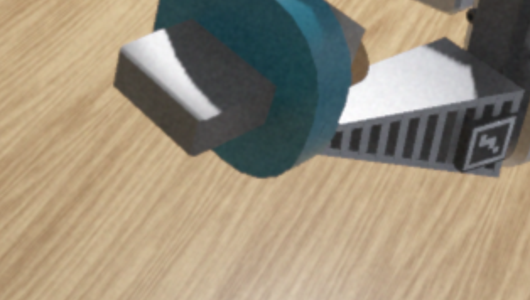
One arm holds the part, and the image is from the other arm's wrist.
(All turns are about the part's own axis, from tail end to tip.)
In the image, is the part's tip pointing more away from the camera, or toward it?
toward
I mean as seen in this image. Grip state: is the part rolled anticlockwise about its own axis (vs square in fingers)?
no
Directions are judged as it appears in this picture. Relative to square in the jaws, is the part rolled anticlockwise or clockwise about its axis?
clockwise
